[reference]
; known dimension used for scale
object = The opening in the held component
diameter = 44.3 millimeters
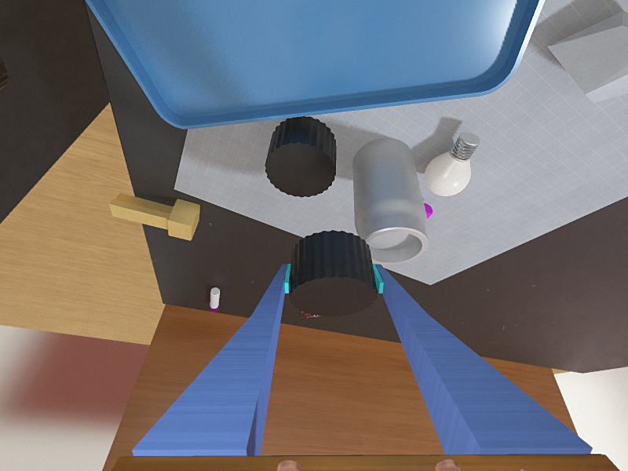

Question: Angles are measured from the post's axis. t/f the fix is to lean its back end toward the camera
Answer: false
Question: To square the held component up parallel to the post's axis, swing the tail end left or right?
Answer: Left
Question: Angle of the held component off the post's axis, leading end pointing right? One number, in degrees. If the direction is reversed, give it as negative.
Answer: -4
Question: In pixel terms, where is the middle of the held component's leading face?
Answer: [330, 255]
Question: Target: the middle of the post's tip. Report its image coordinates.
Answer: [393, 248]
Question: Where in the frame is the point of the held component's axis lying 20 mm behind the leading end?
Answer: [332, 282]
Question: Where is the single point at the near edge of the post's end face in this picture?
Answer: [395, 229]
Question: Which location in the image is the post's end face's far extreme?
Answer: [391, 264]
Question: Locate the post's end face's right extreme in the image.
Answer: [427, 247]
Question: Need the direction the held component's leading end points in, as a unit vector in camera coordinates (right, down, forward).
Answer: [-0.01, -0.78, 0.63]
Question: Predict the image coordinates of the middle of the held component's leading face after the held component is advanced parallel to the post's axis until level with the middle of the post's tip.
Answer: [331, 249]
